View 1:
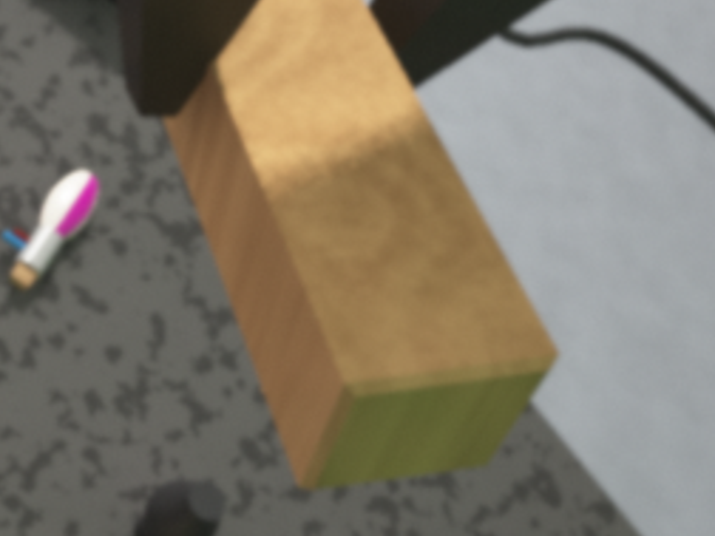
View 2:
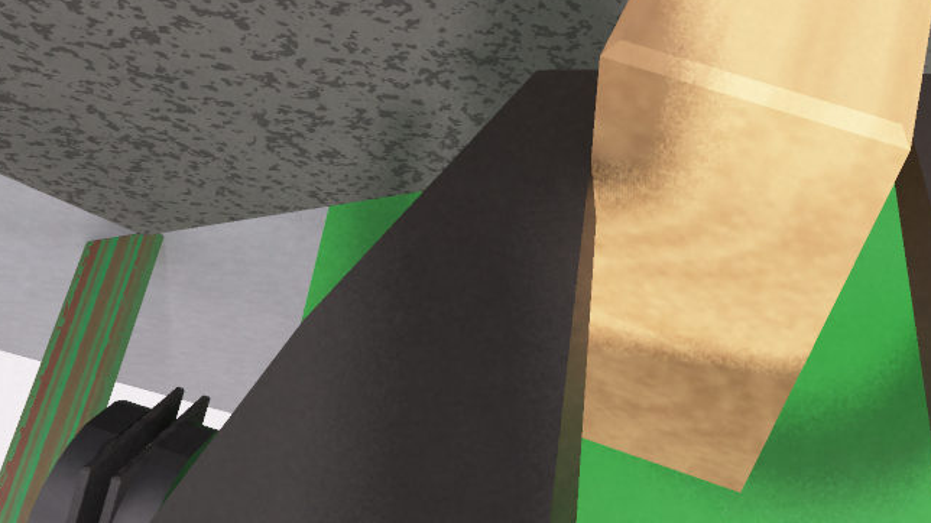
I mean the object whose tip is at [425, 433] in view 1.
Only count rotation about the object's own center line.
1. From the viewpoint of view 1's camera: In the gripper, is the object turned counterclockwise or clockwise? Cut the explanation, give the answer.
Counterclockwise

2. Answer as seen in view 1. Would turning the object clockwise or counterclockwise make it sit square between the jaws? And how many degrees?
16 degrees clockwise

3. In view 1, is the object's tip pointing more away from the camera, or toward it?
Toward
